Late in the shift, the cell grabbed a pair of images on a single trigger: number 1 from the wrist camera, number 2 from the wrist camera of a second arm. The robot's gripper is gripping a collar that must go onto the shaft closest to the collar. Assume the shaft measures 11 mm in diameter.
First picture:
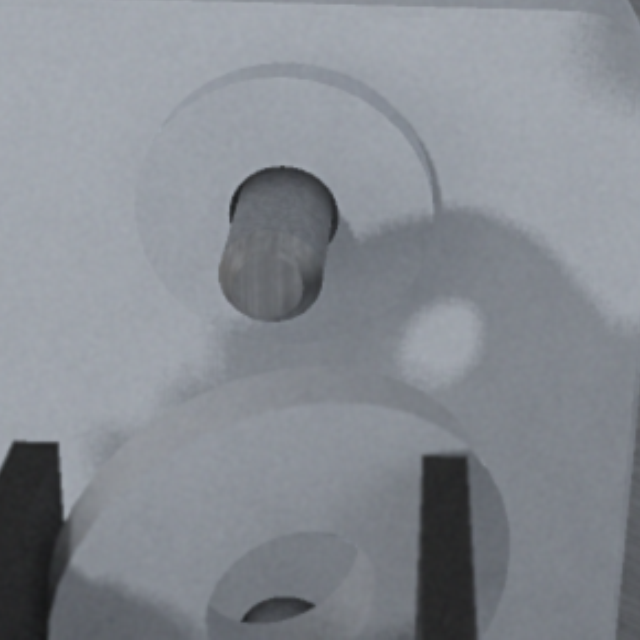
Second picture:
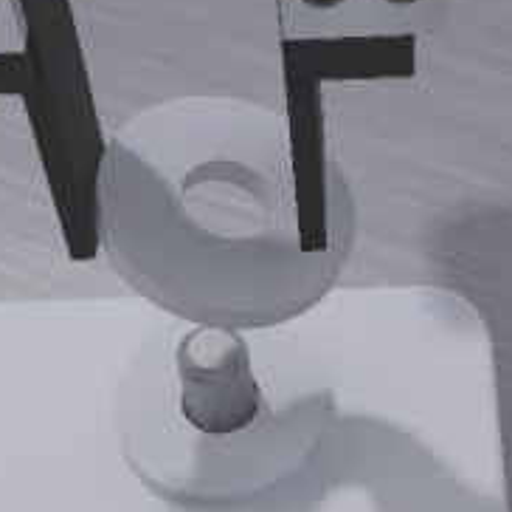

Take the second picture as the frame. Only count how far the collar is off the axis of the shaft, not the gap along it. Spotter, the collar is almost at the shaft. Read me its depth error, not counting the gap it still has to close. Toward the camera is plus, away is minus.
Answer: +2.8 mm
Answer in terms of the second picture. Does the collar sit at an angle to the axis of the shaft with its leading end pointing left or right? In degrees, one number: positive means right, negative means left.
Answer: -18
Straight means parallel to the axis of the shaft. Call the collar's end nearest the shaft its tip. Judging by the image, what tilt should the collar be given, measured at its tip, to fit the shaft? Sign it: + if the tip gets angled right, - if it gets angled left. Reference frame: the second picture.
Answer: 18°
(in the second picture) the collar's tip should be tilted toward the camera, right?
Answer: yes
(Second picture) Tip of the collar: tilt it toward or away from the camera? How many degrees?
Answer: Toward, 4°
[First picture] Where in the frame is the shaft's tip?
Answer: x=268, y=286
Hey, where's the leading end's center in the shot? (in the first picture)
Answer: x=279, y=556
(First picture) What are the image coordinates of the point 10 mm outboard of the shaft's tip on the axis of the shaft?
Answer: x=255, y=344
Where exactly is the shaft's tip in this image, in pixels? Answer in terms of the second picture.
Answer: x=211, y=348
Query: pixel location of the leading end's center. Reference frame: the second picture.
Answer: x=221, y=219
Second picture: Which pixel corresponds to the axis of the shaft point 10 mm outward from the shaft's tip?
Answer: x=203, y=311
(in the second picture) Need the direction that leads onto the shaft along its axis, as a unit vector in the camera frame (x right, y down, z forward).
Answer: [0.07, 0.58, 0.82]
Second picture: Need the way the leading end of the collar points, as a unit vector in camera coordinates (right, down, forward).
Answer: [-0.24, 0.55, 0.80]
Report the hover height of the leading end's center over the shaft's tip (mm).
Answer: 34.3 mm
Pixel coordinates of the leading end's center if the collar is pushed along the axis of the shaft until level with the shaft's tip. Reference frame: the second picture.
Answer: x=243, y=358
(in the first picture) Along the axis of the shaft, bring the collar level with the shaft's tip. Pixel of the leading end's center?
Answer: x=316, y=305
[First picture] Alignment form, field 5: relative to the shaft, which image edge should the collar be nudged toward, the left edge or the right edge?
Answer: Left edge
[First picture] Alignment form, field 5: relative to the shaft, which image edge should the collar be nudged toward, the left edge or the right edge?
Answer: Left edge
